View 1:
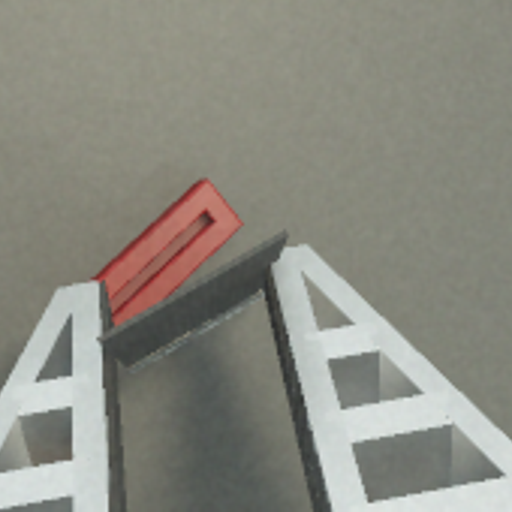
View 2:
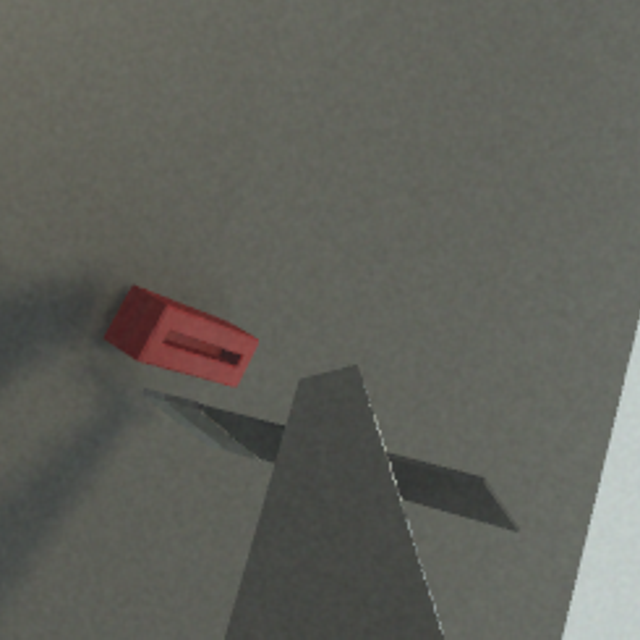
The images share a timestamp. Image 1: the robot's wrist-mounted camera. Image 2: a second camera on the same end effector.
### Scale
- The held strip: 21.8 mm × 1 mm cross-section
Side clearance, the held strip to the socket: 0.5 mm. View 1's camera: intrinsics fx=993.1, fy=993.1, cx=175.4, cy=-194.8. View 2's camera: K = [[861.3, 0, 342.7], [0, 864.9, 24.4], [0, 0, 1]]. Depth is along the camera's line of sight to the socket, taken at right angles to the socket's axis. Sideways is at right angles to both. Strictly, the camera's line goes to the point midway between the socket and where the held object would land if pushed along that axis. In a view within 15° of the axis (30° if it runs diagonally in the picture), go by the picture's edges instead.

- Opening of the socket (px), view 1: (153, 270)
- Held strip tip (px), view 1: (198, 330)
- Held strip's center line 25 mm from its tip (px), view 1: (197, 312)
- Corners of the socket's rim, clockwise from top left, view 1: (88, 321), (205, 210), (214, 221), (97, 332)
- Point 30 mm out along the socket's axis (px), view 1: (186, 286)
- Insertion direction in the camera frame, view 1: [-0.15, 0.36, 0.92]
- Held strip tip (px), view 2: (177, 418)
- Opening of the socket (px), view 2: (205, 350)
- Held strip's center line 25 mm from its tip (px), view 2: (320, 457)
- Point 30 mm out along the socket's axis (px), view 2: (361, 447)
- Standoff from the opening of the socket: 1.1 mm
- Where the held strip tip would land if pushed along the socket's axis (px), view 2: (172, 414)
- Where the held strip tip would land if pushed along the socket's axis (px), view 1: (197, 329)

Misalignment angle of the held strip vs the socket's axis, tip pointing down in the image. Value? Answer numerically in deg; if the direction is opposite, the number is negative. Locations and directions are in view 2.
15

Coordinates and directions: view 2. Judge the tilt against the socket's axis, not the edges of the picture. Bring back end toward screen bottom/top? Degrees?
Toward screen bottom, 15°

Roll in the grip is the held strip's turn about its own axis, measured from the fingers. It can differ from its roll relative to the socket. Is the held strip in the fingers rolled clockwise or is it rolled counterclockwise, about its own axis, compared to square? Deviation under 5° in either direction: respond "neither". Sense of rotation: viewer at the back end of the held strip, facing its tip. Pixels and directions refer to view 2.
Counterclockwise

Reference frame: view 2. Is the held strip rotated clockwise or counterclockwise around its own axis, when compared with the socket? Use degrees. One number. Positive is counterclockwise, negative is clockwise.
-14

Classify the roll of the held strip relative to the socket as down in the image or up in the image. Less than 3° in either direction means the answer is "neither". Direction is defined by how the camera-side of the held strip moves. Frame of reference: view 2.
Up

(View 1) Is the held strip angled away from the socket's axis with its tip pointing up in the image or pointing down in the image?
Down
